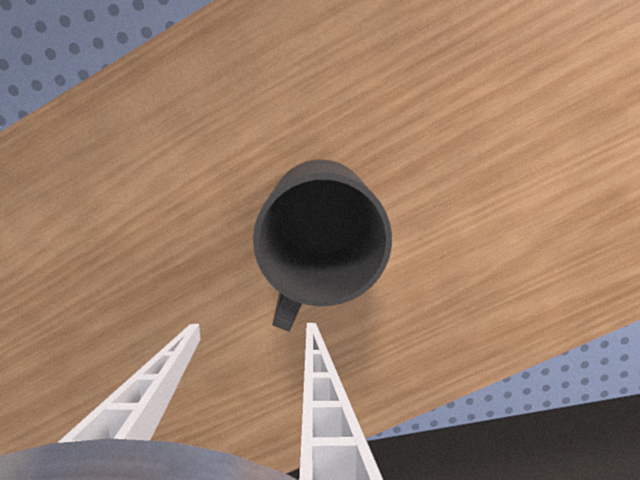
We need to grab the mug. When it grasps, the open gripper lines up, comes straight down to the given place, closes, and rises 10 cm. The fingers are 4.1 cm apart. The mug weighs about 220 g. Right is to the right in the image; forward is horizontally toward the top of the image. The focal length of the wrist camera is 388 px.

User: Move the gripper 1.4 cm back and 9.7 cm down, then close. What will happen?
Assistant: It's held firmly, and lifts cleanly.

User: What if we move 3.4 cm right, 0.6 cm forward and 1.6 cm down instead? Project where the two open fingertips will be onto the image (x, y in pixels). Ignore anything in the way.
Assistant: [292, 299] and [390, 299]

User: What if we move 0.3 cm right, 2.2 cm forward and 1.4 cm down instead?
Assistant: [212, 264] and [314, 263]
